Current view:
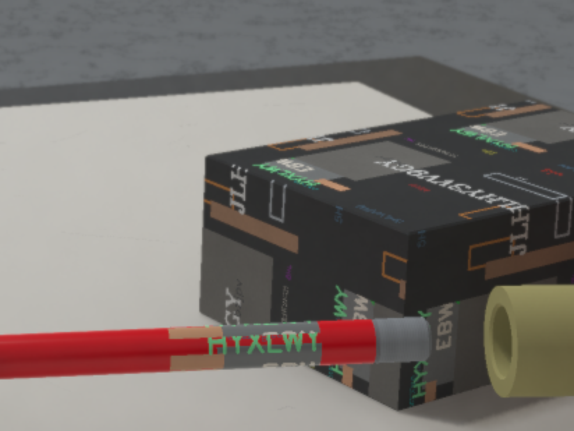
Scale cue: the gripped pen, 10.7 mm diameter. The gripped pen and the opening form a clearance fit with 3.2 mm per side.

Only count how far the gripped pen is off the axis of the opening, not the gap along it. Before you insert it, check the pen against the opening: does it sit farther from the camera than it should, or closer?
Farther
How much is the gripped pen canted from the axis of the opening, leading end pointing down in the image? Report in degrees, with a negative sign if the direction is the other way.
-2
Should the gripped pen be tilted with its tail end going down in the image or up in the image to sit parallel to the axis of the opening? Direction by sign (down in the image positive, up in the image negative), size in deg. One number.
-2
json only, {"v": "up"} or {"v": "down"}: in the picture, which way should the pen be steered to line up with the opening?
{"v": "down"}
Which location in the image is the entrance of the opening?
(500,341)
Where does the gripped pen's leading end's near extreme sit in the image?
(431,338)
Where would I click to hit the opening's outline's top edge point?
(498,306)
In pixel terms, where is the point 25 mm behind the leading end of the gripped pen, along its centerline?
(327,343)
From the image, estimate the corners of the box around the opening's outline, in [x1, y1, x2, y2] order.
[489, 306, 511, 376]
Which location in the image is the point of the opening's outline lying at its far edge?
(489,341)
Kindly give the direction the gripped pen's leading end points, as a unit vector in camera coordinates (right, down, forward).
[1.00, -0.03, 0.09]
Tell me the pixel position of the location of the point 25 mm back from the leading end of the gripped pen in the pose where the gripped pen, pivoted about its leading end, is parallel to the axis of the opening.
(327,339)
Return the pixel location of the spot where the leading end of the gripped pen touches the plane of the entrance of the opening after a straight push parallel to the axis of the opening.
(496,338)
